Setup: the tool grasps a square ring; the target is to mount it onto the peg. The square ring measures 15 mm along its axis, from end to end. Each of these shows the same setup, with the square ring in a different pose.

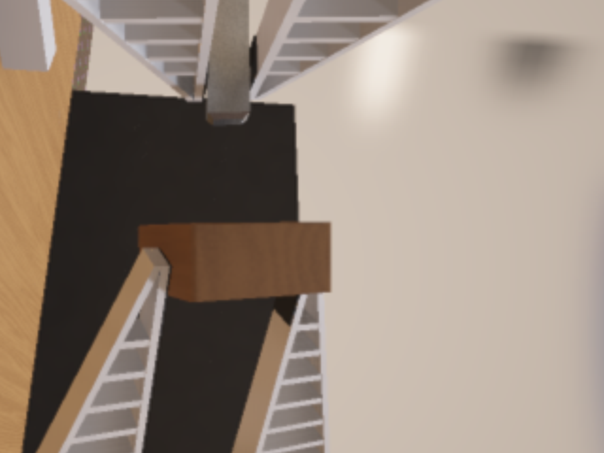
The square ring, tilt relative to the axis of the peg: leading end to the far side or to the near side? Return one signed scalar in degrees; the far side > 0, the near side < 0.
0
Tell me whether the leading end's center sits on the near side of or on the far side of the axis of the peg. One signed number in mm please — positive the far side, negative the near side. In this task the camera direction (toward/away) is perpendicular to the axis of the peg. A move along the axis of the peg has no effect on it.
0.2

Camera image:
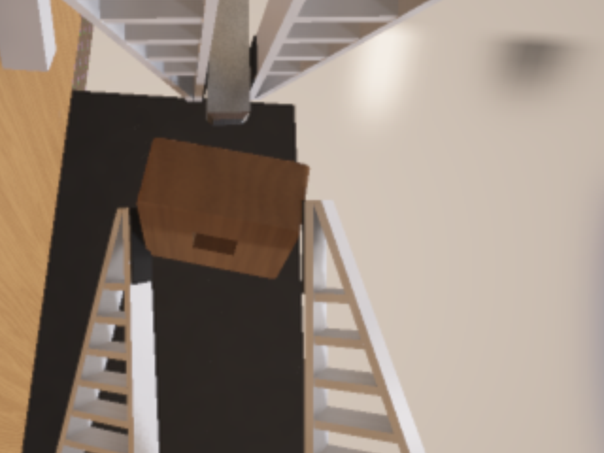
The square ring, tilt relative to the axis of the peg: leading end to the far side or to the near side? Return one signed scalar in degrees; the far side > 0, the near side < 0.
22
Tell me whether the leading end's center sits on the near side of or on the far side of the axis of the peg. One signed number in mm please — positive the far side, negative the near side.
4.7
